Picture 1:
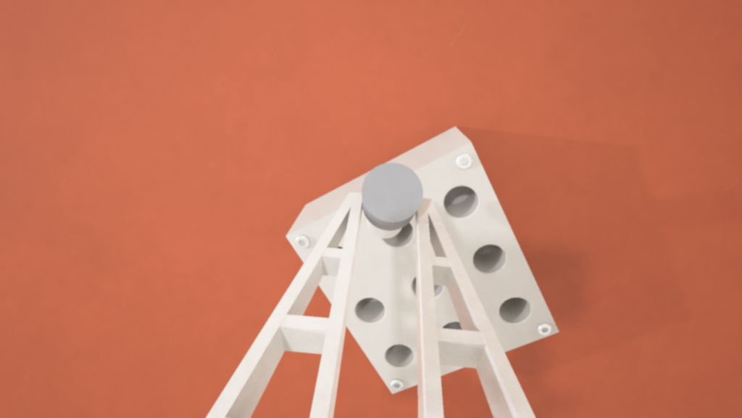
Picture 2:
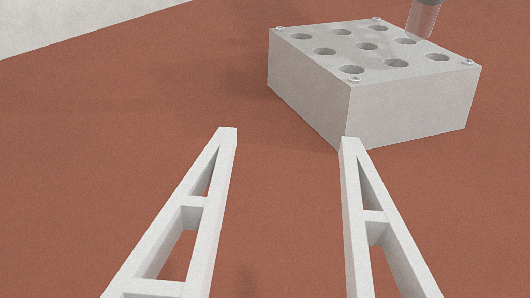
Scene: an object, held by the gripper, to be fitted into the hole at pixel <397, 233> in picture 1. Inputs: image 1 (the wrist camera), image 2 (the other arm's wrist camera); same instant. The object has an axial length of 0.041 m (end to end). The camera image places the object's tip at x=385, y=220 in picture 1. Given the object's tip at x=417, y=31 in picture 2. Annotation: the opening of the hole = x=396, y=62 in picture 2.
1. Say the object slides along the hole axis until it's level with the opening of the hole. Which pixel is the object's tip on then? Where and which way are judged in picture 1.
x=386, y=199
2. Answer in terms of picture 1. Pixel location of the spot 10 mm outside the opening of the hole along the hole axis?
x=397, y=243
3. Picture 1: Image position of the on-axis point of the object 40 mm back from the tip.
x=392, y=192
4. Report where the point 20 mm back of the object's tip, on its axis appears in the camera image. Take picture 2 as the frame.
x=426, y=3
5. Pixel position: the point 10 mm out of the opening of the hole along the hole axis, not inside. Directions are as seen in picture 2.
x=399, y=45
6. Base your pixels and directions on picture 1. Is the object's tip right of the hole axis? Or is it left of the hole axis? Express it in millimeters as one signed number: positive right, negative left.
-4.8
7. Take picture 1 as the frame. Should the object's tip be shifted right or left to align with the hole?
Right
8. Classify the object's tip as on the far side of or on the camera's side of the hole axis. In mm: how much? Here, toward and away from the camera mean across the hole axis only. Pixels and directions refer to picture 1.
Camera's side, 14.9 mm
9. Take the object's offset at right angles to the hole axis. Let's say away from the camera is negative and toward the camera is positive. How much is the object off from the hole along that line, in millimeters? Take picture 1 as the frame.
+14.9 mm
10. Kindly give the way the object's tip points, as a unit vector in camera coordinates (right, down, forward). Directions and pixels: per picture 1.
[-0.01, 0.21, 0.98]
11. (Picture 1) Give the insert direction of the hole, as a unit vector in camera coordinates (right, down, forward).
[0.06, -0.35, 0.93]
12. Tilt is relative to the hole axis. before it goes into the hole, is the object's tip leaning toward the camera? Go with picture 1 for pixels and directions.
no
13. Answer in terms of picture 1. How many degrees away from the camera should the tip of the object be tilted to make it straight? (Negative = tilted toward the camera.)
-33°
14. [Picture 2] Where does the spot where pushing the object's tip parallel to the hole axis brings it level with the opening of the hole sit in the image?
x=409, y=72
